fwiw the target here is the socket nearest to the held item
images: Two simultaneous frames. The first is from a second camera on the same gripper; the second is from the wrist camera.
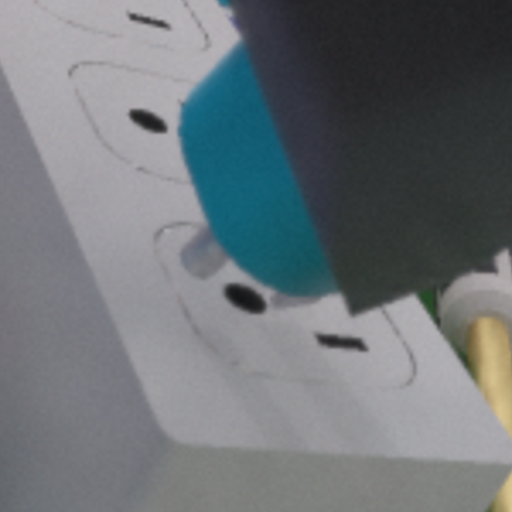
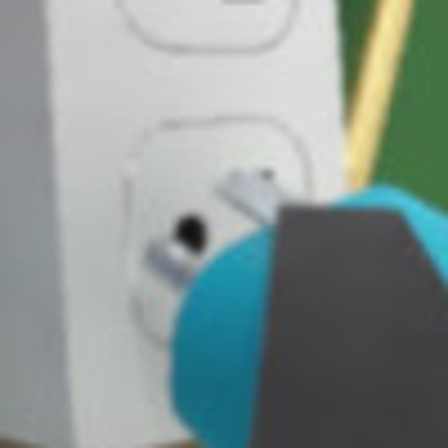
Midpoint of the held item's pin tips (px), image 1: [237, 257]
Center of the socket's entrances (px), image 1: [286, 303]
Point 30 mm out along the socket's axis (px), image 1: [400, 98]
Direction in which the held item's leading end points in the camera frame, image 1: [-0.56, 0.45, 0.69]
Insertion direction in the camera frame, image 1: [-0.44, 0.79, 0.43]
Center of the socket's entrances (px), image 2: [226, 232]
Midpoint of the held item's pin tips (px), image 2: [196, 237]
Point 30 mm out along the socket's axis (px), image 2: [401, 232]
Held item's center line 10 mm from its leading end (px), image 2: [248, 275]
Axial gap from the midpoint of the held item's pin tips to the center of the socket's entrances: 5.5 mm
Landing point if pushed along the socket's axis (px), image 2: [168, 237]
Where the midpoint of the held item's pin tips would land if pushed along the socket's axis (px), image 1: [218, 294]
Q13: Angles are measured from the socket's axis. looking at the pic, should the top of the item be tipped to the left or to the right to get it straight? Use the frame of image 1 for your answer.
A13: left
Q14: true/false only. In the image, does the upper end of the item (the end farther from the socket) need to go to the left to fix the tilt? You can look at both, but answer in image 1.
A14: true
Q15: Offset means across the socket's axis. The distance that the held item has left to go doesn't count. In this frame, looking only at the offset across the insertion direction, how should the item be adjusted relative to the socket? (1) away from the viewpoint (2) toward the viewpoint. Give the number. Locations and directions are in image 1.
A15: 1
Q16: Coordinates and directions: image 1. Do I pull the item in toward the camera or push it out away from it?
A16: Push it out away from the camera, 5.7 mm.
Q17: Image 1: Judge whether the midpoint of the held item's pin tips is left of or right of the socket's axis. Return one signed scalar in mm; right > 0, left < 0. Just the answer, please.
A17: -7.7
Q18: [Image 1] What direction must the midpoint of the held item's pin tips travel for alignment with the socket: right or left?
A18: Right
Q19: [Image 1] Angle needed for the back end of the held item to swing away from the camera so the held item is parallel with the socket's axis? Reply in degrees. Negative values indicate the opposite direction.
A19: 21
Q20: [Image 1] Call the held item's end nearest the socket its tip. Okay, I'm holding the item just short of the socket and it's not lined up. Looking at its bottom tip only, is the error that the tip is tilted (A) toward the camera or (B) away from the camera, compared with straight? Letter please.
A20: B
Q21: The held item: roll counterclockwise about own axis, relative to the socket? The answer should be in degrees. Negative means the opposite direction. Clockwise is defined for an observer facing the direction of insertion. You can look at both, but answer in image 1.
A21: 13
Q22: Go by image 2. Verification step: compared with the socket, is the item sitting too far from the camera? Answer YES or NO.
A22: NO
